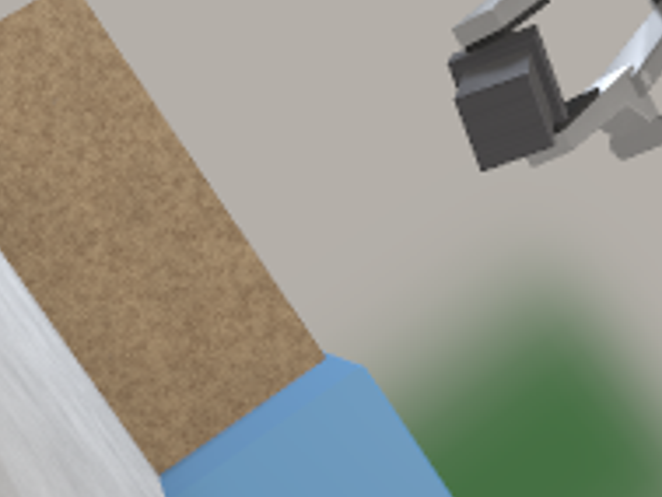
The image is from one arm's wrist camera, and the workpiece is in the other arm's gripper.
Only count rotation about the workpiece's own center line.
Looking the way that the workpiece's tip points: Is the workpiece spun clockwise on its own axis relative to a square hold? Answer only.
No
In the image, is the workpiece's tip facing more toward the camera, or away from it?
Toward
